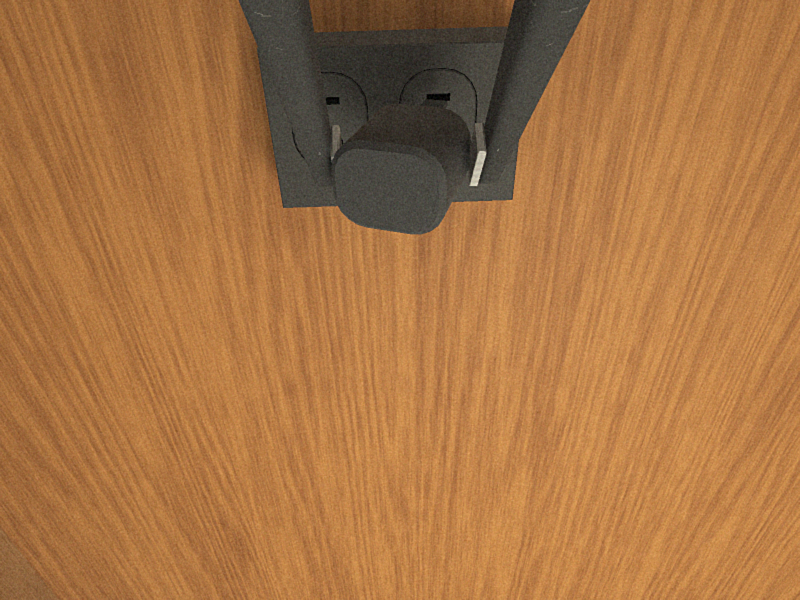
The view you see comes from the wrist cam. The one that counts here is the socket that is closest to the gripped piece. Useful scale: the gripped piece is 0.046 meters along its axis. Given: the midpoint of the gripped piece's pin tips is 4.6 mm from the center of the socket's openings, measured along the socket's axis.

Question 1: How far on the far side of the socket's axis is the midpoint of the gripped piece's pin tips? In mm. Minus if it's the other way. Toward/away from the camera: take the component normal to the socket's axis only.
-0.3
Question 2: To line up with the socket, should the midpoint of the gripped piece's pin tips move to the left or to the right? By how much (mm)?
Right, 0.9 mm
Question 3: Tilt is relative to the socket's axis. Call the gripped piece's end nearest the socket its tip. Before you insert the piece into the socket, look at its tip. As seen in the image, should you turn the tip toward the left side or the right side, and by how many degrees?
The left side, 19 degrees
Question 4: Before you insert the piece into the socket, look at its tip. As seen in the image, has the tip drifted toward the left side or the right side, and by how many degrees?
The right side, 19 degrees
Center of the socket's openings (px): [437, 119]
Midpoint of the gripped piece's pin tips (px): [436, 124]
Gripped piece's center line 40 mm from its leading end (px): [394, 181]
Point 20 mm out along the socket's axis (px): [444, 143]
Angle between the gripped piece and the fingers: 58°
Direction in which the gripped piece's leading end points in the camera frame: [0.30, -0.58, 0.76]
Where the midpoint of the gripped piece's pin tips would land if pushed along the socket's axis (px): [434, 119]
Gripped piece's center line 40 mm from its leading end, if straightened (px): [450, 181]
